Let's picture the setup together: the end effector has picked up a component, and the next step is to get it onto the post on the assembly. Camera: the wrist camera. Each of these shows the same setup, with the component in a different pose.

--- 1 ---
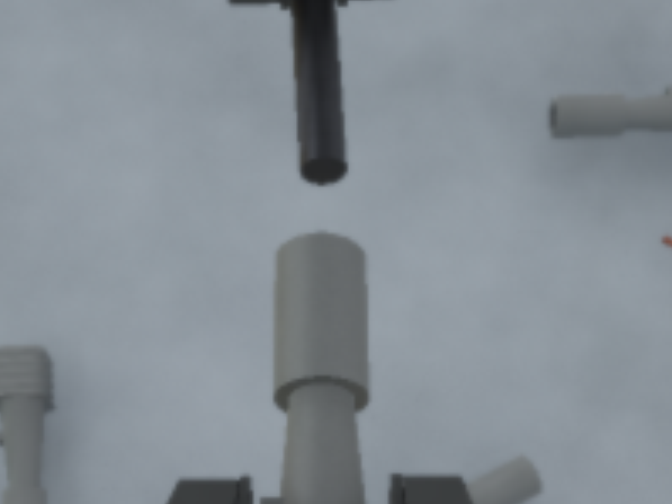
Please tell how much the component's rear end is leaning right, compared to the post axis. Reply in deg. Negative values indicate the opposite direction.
-2
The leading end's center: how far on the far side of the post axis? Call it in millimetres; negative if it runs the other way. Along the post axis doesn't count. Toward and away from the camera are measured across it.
2.0

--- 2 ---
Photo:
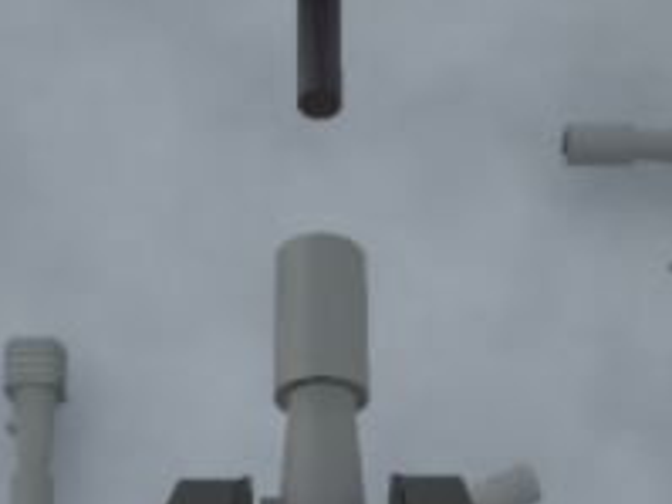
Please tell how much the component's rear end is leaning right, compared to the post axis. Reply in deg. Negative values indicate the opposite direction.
0
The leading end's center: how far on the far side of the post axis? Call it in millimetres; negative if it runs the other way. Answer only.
0.0
